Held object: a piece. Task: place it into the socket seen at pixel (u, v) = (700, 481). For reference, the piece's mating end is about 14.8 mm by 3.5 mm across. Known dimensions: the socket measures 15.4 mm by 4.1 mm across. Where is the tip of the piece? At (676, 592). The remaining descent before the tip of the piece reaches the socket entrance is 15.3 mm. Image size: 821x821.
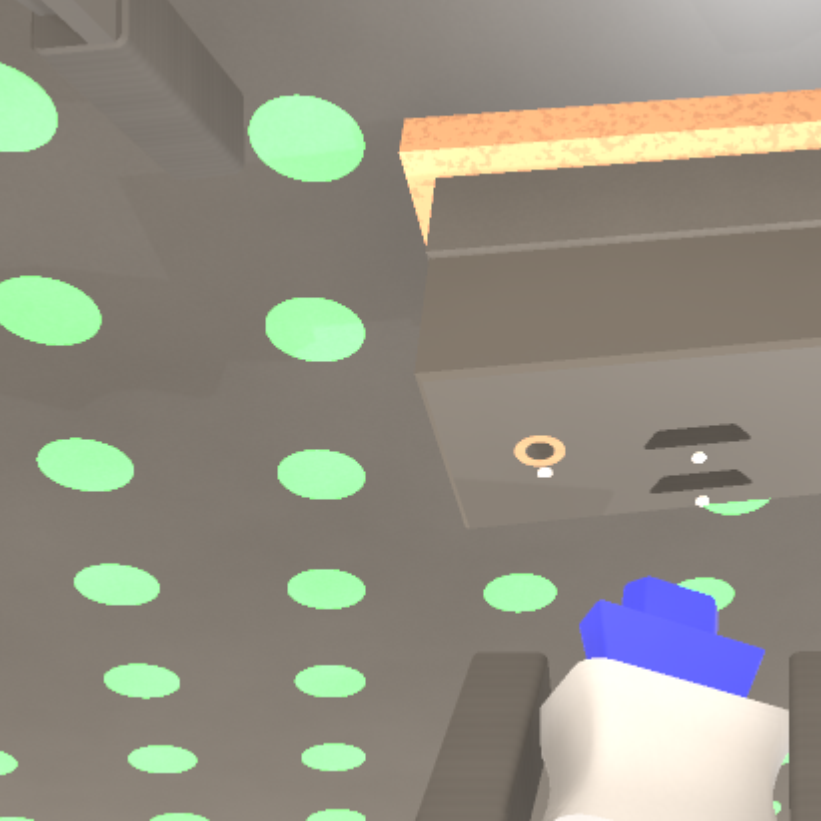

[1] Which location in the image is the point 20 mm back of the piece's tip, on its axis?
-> (666, 724)
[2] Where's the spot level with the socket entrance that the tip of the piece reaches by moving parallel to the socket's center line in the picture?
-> (670, 502)
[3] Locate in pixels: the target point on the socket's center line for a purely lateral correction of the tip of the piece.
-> (708, 570)
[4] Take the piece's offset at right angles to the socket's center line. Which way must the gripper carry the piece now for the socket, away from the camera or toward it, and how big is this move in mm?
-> Toward the camera, 4.8 mm.
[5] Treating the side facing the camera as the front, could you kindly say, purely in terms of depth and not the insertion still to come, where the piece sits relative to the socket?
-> Behind it
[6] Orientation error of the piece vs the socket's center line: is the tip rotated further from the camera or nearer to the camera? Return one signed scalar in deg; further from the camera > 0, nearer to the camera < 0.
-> 3
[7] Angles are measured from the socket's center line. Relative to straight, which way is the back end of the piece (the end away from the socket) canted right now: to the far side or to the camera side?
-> Camera side
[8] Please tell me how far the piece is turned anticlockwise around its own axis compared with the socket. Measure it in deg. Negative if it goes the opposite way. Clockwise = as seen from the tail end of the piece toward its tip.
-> -29
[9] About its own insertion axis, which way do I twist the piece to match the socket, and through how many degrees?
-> Counterclockwise, through 29 degrees.
